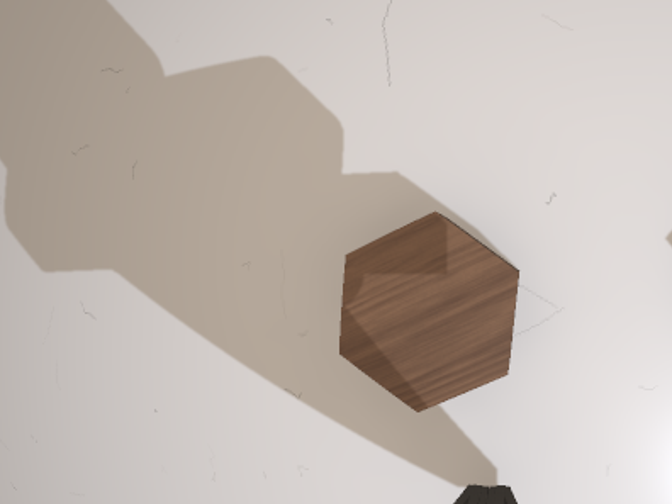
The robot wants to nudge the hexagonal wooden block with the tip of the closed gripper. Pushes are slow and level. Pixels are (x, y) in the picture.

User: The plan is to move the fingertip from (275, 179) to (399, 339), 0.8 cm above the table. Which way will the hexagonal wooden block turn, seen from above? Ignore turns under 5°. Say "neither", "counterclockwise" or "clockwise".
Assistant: counterclockwise

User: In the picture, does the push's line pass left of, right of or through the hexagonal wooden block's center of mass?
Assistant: Left of it
